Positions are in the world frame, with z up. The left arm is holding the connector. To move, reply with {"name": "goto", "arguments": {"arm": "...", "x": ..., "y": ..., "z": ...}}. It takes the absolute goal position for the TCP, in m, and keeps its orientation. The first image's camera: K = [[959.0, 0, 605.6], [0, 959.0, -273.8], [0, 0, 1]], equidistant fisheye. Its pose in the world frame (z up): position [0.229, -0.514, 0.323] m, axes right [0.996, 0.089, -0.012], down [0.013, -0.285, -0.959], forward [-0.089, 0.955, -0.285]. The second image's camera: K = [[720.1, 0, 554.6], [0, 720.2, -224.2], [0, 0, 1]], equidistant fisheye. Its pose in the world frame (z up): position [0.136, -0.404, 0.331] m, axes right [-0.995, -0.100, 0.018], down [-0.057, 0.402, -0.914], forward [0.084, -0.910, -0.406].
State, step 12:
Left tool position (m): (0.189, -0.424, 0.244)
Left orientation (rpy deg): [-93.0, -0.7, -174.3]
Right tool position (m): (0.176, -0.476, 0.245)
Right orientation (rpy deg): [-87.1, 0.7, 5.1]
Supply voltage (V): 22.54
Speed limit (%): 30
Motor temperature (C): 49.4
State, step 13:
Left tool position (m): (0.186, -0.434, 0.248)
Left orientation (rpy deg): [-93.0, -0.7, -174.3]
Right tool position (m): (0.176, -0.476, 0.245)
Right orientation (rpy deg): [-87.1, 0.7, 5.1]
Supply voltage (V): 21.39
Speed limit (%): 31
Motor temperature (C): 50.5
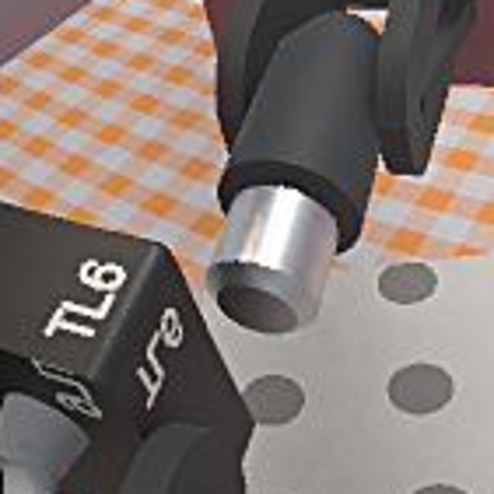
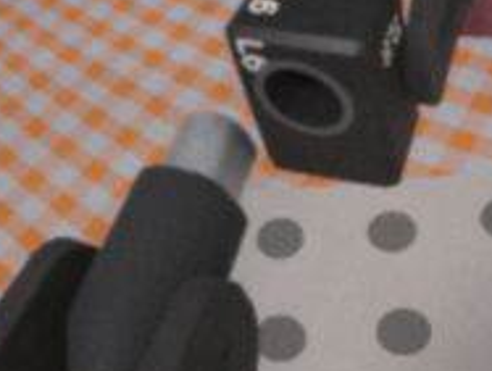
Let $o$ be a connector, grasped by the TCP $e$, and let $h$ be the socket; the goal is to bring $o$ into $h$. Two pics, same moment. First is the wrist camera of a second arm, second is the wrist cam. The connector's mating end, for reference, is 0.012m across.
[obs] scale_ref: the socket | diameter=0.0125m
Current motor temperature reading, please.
50.5 C
